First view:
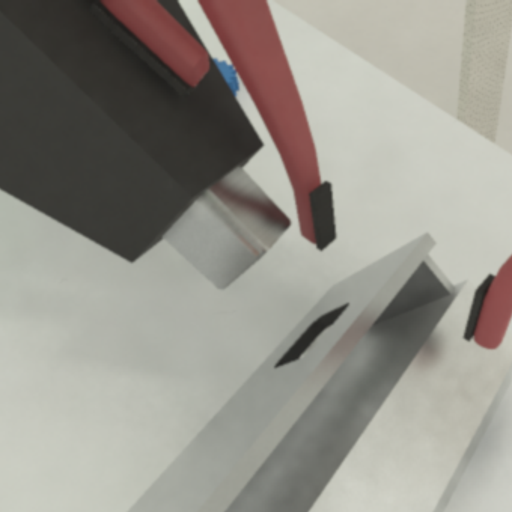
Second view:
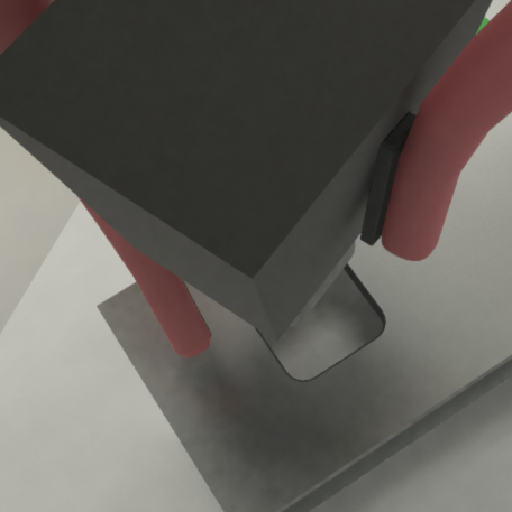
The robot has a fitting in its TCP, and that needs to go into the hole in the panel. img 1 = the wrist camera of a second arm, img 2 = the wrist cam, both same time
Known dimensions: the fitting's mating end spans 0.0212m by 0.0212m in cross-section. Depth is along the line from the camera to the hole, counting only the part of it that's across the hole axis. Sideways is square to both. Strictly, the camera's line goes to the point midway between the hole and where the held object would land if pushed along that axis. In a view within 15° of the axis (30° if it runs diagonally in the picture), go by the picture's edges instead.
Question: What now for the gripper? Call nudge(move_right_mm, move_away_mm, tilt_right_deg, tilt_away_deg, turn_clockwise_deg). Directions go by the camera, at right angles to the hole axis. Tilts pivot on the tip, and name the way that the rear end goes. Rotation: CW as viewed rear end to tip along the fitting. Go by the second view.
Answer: nudge(4.6, -1.6, -2, -2, 21)
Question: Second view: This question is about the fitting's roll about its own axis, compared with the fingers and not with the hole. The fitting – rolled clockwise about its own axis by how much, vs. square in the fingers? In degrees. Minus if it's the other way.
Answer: 0
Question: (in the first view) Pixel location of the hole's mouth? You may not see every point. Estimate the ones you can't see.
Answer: (311, 335)
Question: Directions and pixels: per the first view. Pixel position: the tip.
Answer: (257, 256)
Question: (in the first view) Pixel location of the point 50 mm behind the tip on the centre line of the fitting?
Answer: (94, 94)
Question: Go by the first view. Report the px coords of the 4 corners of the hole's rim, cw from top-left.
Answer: (315, 318), (352, 300), (305, 356), (271, 369)
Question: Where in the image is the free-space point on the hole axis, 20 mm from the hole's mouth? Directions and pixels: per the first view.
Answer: (260, 284)
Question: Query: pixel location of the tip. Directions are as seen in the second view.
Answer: (280, 259)
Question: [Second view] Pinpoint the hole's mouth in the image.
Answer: (314, 312)
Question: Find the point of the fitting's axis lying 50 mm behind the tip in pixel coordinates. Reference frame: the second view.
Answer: (260, 98)
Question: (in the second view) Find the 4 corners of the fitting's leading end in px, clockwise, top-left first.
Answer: (268, 192), (358, 247), (293, 331), (202, 272)
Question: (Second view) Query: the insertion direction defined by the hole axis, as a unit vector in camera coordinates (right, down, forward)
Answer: [0.05, 0.35, 0.94]
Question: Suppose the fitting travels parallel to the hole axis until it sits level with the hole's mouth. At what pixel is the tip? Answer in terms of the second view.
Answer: (290, 309)
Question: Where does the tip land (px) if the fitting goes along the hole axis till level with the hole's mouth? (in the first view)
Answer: (323, 324)
